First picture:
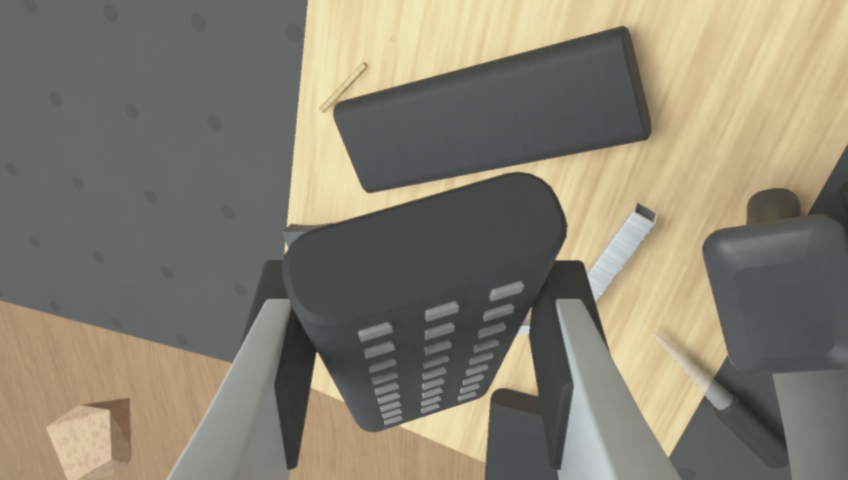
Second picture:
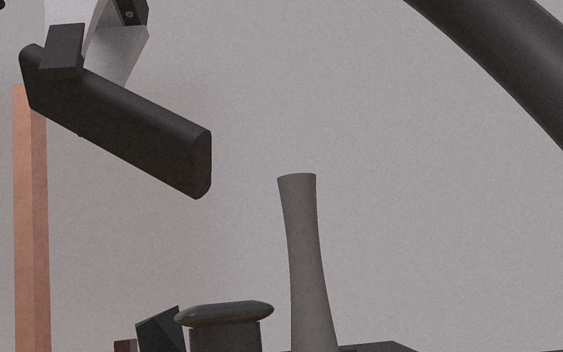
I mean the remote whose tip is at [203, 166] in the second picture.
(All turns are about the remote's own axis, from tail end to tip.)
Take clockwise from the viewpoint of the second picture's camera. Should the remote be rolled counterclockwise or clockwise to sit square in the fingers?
Counterclockwise

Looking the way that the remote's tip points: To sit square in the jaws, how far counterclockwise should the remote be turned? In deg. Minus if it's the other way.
-18
